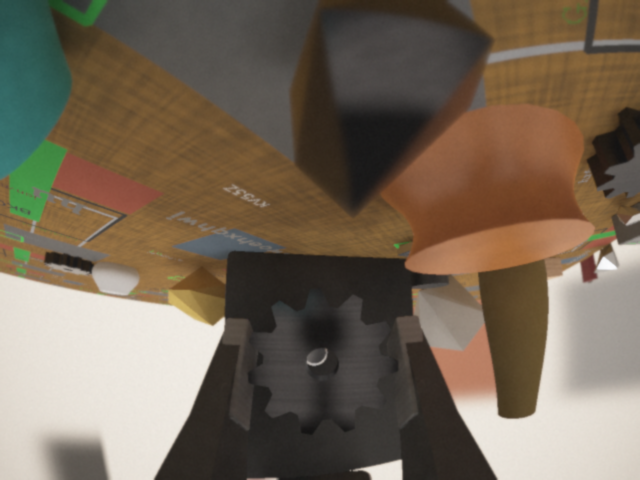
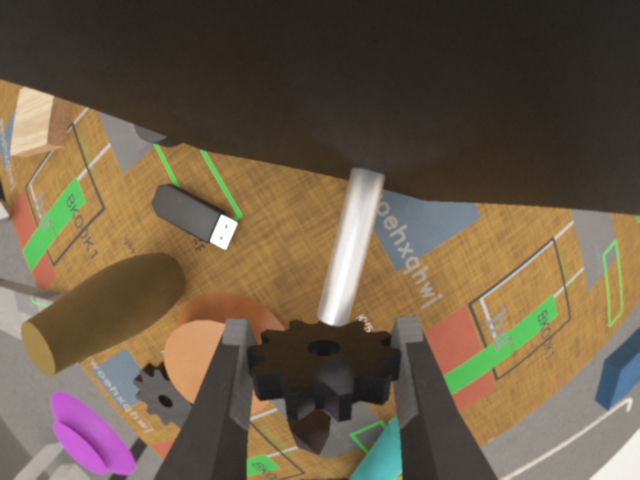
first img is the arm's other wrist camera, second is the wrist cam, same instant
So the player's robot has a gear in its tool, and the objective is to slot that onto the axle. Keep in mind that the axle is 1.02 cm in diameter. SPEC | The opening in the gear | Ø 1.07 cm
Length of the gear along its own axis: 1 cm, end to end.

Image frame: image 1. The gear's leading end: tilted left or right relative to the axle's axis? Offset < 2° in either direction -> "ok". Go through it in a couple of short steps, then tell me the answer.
Leading end at (322, 360)
10 mm back along its center line: (322, 364)
If it were straight, that would be at (329, 364)
The difference has a component of 7.3 px left
At about 3.06 px/mm, that's 7.3 / 3.06 = 2.4 mm
Its tail end leans asin(2.4 / 10) = 14° that way, so its leading end points right
Final answer: Right
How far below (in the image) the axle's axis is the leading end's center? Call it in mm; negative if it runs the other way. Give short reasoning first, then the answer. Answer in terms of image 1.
Leading end at (322, 360), axle at (315, 352)
Gap along the axis ≈ 9.3 mm
Pushed straight on, it lands at (316, 358)
Its miss has a component of 5.2 px toward the bottom of the picture
Scale that way ≈ 2.53 px/mm
Offset = 5.2 / 2.53 = 2.1 mm
Final answer: +2.1
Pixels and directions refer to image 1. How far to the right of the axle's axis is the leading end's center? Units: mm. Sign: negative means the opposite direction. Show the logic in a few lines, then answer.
Leading end at (322, 360), axle at (315, 352)
Gap along the axis ≈ 9.3 mm
Pushed straight on, it lands at (316, 358)
Its miss has a component of 1.4 px right
Scale that way ≈ 2.56 px/mm
Offset = 1.4 / 2.56 = 0.5 mm
Final answer: +0.5
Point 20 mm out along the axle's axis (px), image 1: (328, 358)
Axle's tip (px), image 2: (331, 320)
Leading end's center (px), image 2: (323, 347)
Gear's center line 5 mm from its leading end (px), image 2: (323, 360)
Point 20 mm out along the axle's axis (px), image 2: (317, 370)
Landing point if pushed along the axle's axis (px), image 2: (330, 322)
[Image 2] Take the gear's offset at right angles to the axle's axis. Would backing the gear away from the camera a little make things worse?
No
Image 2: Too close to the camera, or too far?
Too close.
